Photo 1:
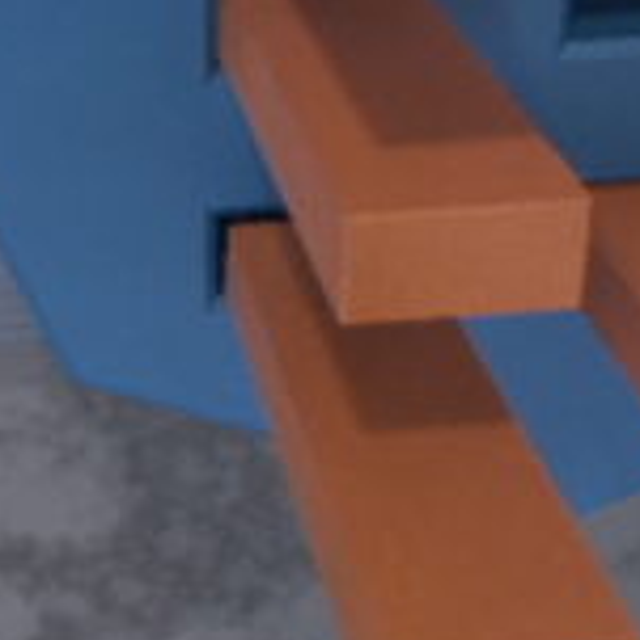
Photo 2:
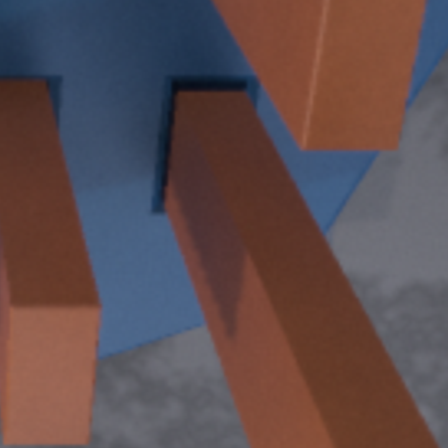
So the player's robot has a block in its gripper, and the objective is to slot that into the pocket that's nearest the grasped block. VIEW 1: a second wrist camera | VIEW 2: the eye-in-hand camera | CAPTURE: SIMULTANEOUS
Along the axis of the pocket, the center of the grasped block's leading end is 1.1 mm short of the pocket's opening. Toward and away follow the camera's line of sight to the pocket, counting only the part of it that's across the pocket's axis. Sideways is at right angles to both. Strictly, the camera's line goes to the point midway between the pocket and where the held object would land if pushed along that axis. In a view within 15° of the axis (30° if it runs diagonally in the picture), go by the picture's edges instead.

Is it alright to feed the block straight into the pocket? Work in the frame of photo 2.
Yes. It's lined up and straight, so guide it straight in.
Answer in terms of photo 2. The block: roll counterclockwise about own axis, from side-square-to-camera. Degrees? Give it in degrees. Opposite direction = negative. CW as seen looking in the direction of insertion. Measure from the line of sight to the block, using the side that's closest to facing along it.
-26.5
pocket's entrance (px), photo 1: [307, 255]
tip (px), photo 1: [311, 257]
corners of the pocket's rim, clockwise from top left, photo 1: [219, 219], [398, 206], [393, 290], [218, 302]
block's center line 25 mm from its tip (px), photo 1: [373, 396]
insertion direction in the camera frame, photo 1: [0.00, -0.47, 0.88]
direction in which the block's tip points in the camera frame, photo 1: [0.01, -0.47, 0.88]
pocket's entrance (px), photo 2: [204, 146]
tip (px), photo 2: [203, 150]
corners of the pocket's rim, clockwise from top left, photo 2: [174, 84], [249, 84], [233, 206], [160, 206]
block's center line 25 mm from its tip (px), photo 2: [251, 258]
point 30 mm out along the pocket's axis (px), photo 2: [264, 278]
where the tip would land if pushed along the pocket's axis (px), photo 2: [202, 145]
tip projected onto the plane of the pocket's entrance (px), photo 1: [308, 252]
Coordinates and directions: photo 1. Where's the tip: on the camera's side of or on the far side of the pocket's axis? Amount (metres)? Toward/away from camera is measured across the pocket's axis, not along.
0.000 m
